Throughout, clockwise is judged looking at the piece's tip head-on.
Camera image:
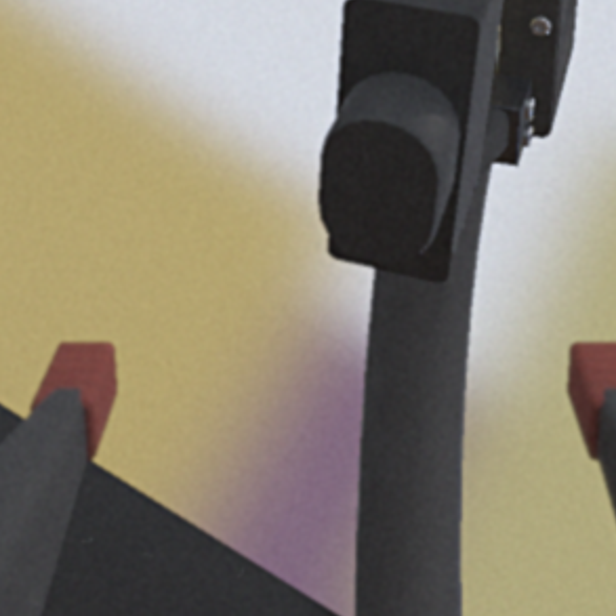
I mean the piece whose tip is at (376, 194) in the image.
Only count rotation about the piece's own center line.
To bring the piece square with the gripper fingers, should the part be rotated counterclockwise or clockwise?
Counterclockwise
